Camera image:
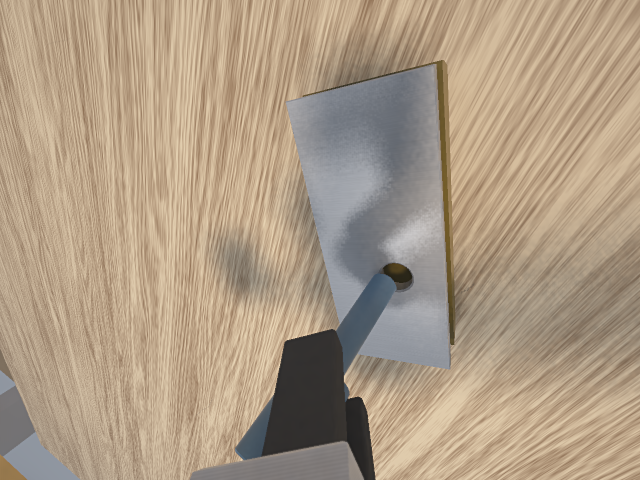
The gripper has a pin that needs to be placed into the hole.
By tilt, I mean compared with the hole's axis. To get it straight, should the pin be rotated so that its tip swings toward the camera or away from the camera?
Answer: Away from the camera

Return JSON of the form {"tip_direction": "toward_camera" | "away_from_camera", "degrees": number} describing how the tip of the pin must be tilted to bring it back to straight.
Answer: {"tip_direction": "away_from_camera", "degrees": 16.8}

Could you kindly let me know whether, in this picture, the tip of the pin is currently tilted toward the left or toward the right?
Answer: The tip is tilted toward the right.

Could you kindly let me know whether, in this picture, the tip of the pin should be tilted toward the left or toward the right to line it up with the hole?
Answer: The tip should be tilted toward the left.

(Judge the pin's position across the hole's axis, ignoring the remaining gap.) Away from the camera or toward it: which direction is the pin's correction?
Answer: Toward the camera.

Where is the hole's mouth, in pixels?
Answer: (395, 277)

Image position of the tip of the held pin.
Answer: (385, 280)

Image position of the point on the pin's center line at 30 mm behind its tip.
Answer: (346, 341)

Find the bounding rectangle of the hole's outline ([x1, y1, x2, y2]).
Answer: [380, 264, 412, 290]

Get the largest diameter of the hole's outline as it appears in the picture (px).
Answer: 33 px

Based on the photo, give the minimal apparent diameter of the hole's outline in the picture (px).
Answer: 26 px

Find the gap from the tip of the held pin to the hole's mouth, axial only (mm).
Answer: 1 mm

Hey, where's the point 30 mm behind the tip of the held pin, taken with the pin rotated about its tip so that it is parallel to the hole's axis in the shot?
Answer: (364, 334)

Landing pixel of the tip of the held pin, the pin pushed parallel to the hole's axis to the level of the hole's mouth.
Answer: (386, 278)
